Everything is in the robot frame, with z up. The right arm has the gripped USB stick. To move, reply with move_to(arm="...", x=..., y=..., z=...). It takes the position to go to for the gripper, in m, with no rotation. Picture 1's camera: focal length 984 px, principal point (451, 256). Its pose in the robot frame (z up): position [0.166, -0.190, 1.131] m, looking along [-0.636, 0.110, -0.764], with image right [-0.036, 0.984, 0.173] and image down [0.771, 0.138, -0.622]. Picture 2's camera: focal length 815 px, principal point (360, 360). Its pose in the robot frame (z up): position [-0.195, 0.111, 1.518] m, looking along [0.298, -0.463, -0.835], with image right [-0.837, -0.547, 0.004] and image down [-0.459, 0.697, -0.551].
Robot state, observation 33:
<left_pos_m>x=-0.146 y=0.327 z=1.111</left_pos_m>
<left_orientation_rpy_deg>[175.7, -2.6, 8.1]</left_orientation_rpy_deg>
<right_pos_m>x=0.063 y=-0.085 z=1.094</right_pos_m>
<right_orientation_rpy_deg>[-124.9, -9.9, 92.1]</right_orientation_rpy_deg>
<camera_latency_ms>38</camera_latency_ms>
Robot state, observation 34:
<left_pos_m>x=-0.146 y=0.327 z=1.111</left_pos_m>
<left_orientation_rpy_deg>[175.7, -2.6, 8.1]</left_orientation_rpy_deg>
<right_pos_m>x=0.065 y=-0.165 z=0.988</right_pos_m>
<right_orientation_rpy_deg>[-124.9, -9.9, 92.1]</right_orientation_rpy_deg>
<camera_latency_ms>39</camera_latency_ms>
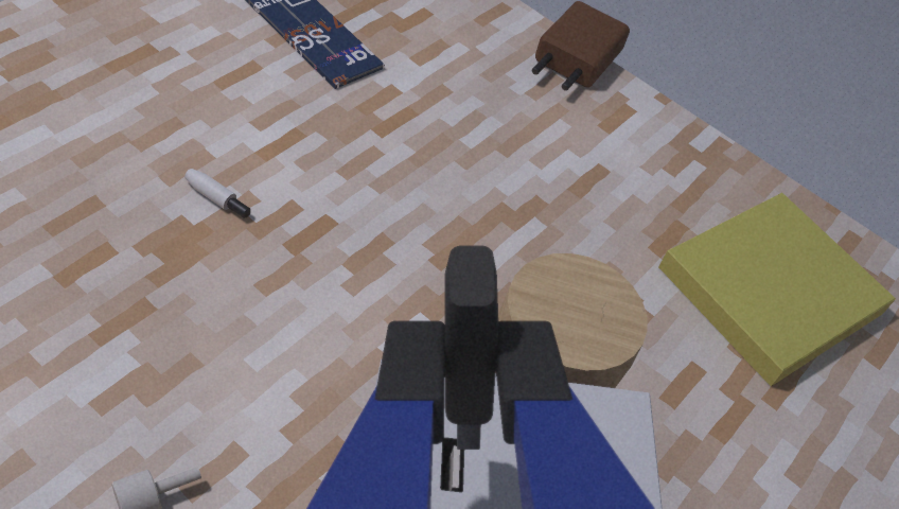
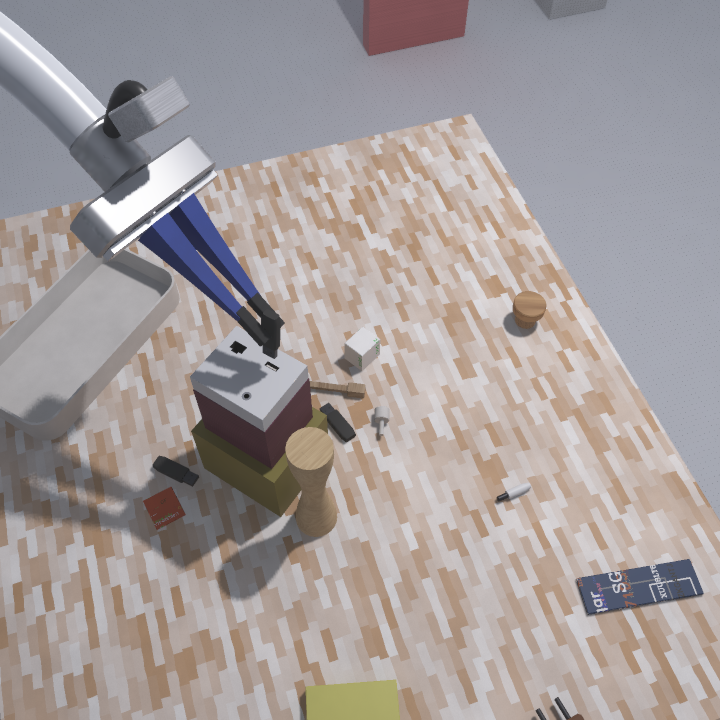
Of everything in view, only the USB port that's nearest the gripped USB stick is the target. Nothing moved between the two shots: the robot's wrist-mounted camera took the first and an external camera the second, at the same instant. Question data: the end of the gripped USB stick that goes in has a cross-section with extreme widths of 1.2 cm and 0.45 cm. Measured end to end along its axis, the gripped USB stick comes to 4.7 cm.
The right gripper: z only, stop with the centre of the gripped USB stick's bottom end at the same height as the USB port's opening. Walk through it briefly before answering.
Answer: Now at x=0.065 y=-0.165 z=0.988
Move by x=0.000 y=0.000 z=-0.018
x: 0.065 + 0.000 = 0.065
y: -0.165 + 0.000 = -0.165
z: 0.988 - 0.018 = 0.970
Answer: move_to(arm="right", x=0.065, y=-0.165, z=0.970)
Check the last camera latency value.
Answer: 39 ms
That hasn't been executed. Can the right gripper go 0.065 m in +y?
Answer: move_to(arm="right", x=0.065, y=-0.100, z=0.988)
